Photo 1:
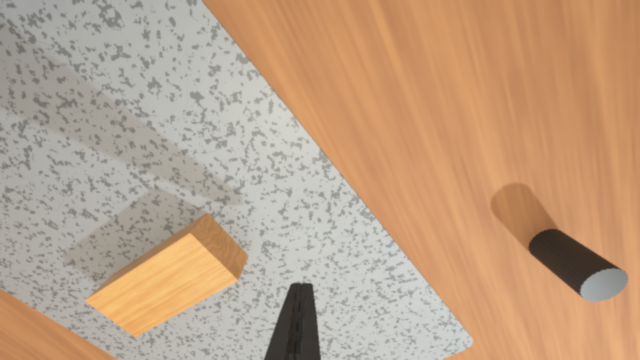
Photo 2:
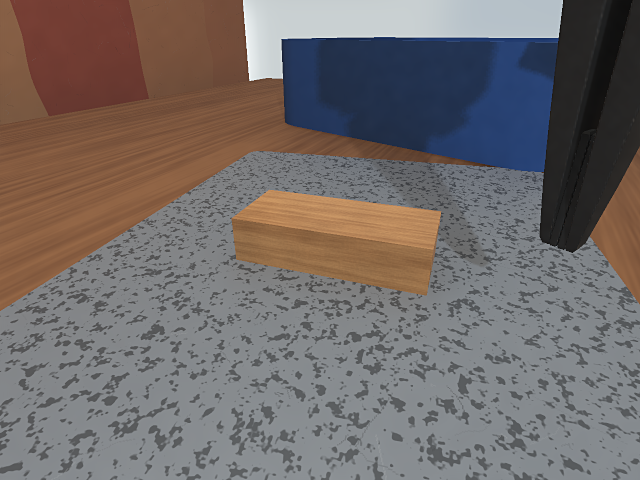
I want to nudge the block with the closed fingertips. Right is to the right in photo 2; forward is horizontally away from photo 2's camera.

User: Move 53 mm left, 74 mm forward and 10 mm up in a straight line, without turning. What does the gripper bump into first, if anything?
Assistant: Nothing
